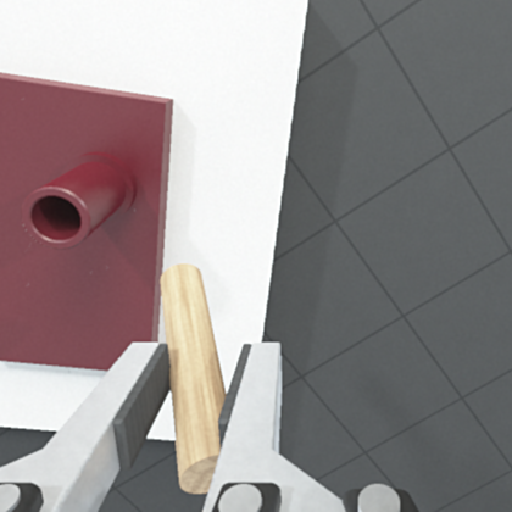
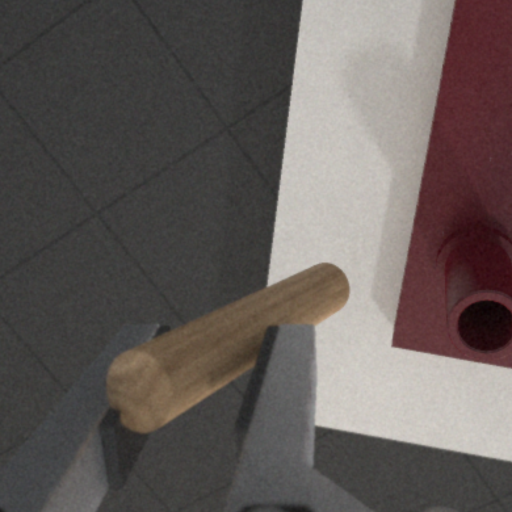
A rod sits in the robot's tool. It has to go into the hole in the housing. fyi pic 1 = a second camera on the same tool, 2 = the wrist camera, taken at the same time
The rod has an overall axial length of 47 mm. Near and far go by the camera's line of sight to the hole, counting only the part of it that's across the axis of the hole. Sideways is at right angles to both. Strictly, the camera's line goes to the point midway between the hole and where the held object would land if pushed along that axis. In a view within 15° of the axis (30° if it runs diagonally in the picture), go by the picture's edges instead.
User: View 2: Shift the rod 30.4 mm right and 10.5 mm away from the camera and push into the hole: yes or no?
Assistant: No. Tilt the rod's rear end 18° right and 13° away from the camera, pivoting on its tip. Then make that move, and guide it straight in.
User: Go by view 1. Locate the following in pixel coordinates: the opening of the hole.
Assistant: (55, 219)
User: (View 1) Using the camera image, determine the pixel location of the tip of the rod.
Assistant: (181, 279)
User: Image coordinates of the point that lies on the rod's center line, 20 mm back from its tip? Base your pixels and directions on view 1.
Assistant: (191, 344)
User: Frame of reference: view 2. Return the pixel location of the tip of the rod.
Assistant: (326, 287)
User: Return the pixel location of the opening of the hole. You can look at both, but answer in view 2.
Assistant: (486, 326)
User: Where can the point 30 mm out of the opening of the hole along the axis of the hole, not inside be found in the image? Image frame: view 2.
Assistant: (502, 438)
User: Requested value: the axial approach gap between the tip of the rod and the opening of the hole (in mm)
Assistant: 8.4
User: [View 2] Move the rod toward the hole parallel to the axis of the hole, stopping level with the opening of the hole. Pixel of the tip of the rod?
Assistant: (333, 266)
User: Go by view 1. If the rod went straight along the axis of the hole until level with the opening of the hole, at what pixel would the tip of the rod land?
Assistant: (190, 262)
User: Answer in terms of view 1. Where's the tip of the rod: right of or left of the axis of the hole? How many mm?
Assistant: 29.9 mm right
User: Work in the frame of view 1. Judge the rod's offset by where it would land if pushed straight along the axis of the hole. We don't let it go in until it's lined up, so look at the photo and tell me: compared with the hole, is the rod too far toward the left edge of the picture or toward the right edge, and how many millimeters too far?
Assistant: Toward the right edge, 29.9 mm
